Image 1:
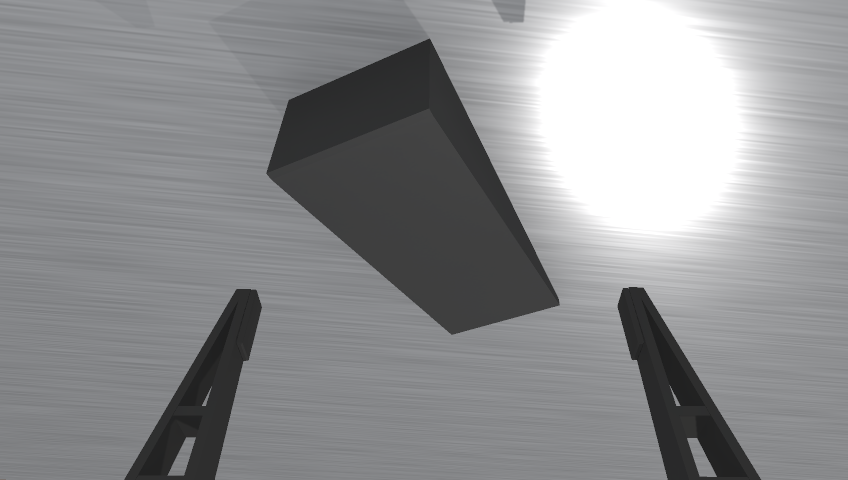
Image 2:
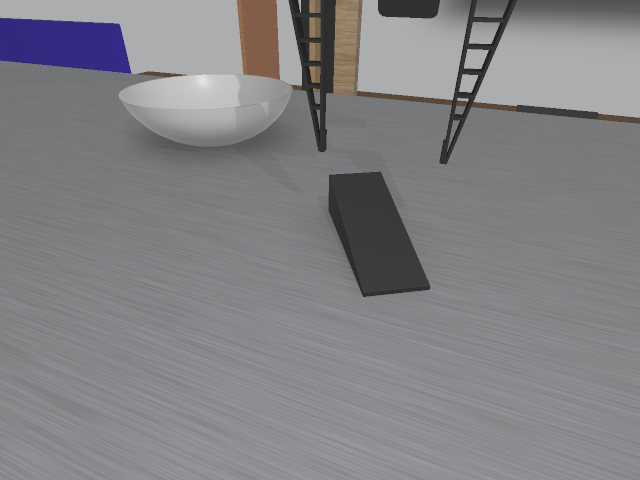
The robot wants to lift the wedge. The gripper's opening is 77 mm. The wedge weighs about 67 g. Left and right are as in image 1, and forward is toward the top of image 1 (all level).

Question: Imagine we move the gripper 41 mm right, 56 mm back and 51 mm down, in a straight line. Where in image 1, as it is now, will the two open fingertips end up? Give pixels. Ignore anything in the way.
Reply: [441, 292] and [672, 291]

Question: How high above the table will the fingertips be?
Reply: 4 mm

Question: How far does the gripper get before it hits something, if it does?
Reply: About 69 mm
